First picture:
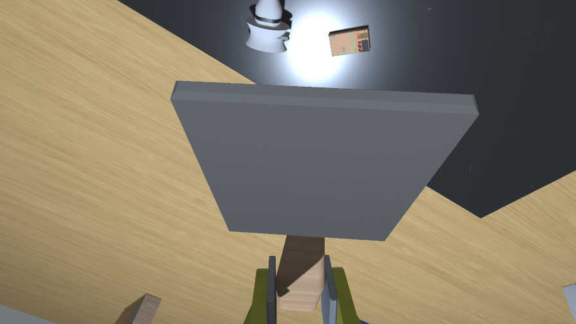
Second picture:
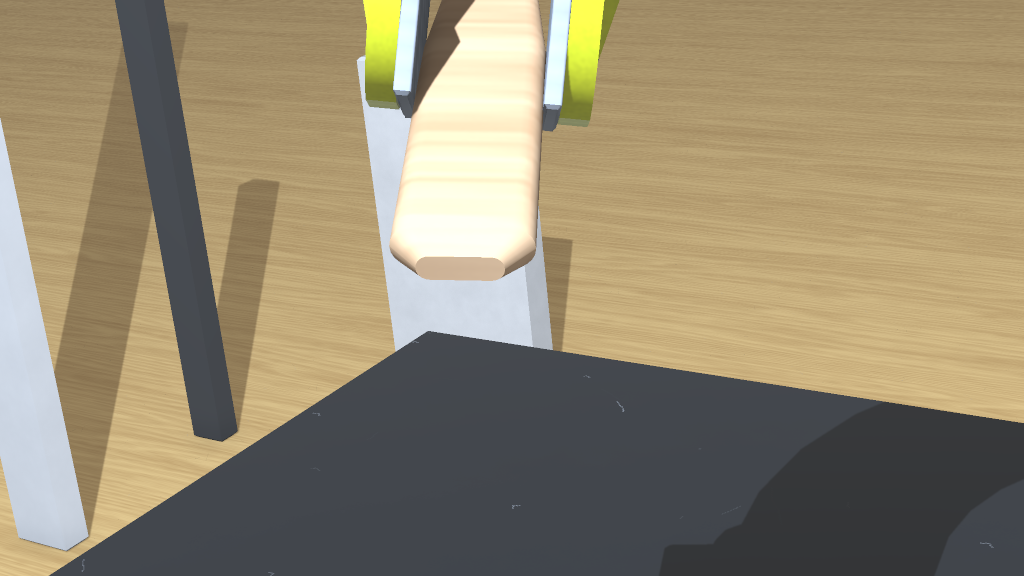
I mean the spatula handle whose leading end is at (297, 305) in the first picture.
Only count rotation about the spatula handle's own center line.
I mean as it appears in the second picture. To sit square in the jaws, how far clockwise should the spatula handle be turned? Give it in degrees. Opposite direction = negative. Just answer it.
+5
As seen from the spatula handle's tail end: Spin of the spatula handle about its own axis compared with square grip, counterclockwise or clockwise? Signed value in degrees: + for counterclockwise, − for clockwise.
-5
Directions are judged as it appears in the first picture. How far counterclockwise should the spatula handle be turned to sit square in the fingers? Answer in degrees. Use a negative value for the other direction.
+5
